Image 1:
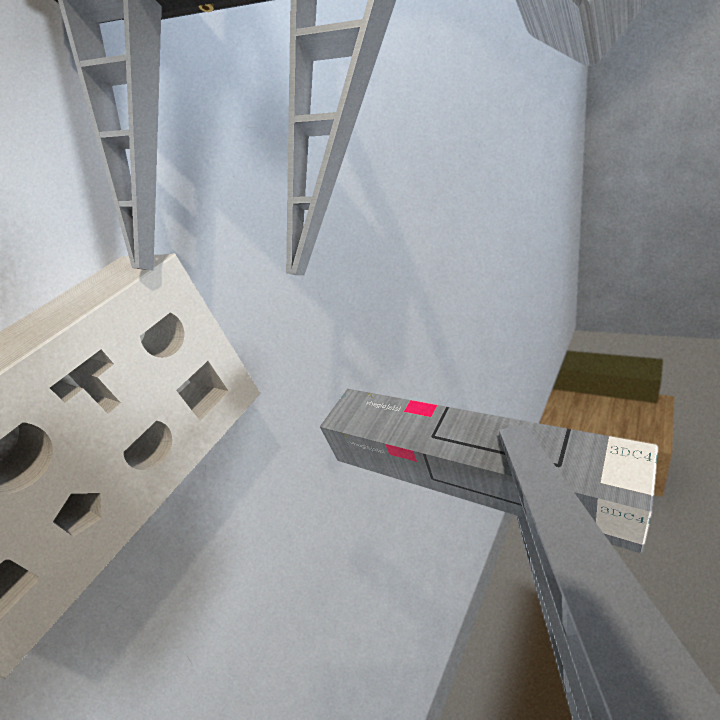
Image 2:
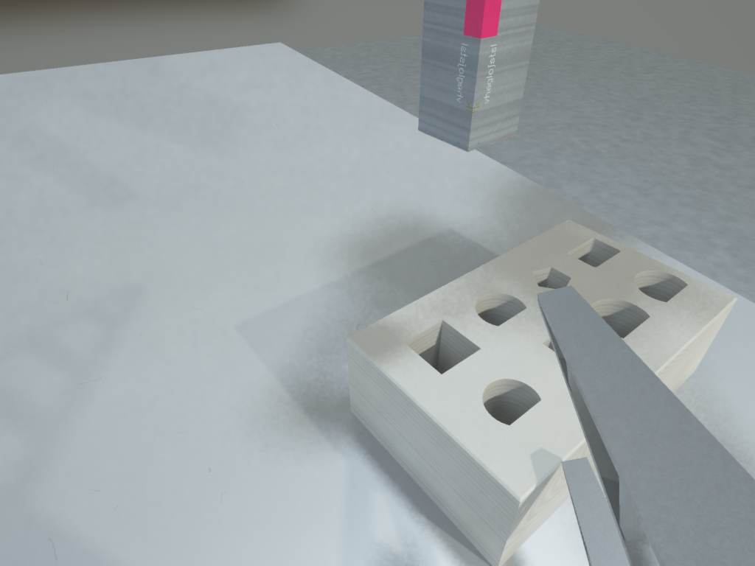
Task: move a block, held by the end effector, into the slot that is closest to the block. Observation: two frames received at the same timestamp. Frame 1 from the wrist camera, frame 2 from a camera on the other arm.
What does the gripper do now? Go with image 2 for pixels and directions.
It's lined up and straight, so push it straight in.
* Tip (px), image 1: (341, 424)
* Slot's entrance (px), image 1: (204, 390)
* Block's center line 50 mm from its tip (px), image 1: (505, 464)
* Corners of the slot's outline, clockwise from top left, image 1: (176, 390), (208, 360), (228, 391), (200, 421)
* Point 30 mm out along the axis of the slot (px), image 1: (255, 403)
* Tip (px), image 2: (466, 133)
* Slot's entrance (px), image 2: (442, 345)
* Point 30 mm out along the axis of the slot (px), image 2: (450, 270)
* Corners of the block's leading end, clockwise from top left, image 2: (417, 131), (465, 116), (516, 135), (467, 153)
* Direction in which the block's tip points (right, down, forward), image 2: [0.00, 0.78, 0.62]
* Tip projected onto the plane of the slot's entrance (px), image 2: (443, 345)
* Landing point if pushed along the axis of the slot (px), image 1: (203, 390)
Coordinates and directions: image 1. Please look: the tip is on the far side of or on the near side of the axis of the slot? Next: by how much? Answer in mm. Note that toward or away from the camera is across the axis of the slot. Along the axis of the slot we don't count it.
Near side, 0.3 mm
